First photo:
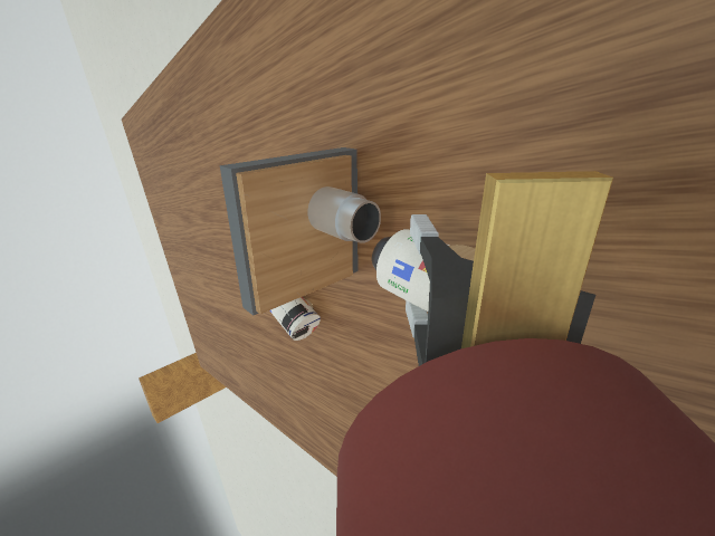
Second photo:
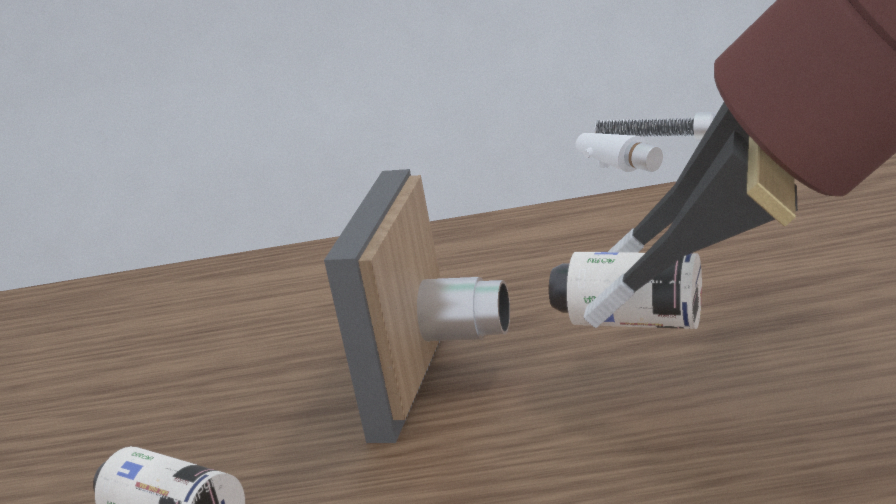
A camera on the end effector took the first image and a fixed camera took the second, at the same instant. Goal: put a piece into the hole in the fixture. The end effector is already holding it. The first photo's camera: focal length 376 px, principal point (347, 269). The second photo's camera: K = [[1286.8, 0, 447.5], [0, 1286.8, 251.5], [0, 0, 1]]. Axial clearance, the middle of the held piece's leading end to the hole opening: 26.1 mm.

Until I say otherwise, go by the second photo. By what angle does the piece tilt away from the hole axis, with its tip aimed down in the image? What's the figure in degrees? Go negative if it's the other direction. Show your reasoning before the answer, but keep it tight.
Tip at (553, 287)
50 mm back along its center line: (664, 290)
If it were straight, that would be at (665, 283)
The difference has a component of 7.5 px down in the image
At about 2.29 px/mm, that's 7.5 / 2.29 = 3.3 mm
Its rear end leans asin(3.3 / 50) = 4° that way, so its tip points up in the image
Answer: -4
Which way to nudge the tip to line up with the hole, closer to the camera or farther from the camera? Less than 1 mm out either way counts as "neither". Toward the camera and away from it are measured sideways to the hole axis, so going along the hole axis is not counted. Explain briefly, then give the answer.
The second photo: tip at (553, 287), hole at (504, 307)
The first photo: tip at (383, 252), hole at (366, 222)
Let g be the gap along the axis, d the offset away from the second photo's camera, and s the offset downward in the second photo
s ≈ -8.0 mm
In the second photo it looks 22.4 mm out along the axis: 0.97 g + 0.23 d = 22.4
In the first photo it looks 12.5 mm across the axis (down is positive): -1.0 d + 0.05 s = 12.5
Solving: g = 26.2 mm, d = -12.9 mm
Answer: Farther
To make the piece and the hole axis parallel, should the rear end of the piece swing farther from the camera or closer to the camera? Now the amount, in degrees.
Farther, 3°
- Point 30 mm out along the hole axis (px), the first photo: (405, 235)
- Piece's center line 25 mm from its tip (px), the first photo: (421, 270)
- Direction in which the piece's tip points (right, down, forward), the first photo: [-0.69, -0.37, 0.62]
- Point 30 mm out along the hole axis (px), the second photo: (567, 304)
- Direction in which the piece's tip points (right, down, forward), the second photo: [-0.95, -0.02, 0.32]
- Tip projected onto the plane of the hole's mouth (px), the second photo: (496, 290)
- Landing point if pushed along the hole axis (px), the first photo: (349, 240)
